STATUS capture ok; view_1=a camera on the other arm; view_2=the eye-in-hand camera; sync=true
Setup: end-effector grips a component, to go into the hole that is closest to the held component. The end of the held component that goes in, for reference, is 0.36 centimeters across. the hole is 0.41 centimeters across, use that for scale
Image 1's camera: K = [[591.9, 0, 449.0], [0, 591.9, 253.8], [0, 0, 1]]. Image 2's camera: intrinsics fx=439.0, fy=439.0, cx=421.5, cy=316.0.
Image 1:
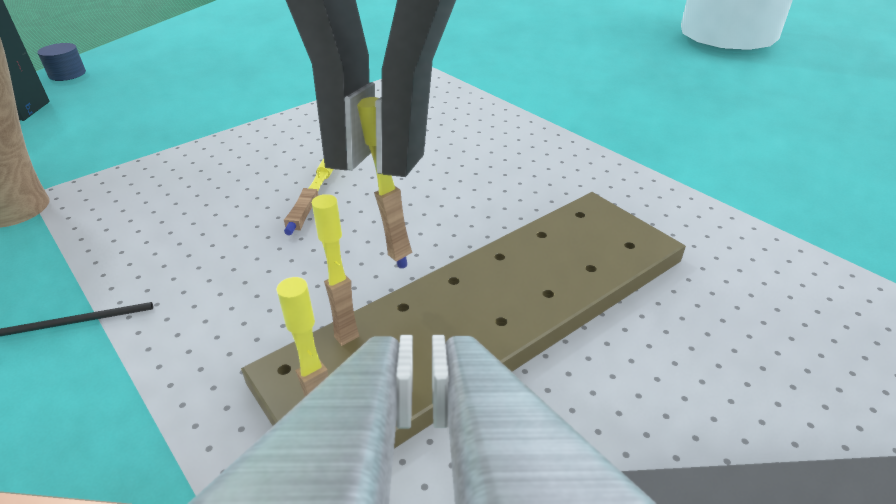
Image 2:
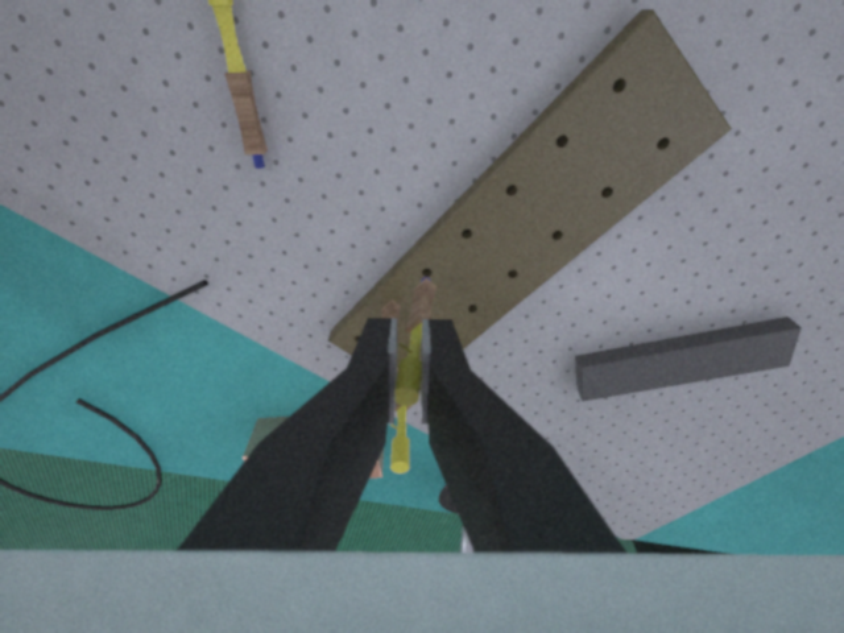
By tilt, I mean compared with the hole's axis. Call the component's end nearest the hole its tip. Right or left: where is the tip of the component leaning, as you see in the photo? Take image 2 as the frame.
right

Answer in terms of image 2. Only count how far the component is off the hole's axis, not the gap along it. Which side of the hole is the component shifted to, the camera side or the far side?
The camera side, 5.1 mm.
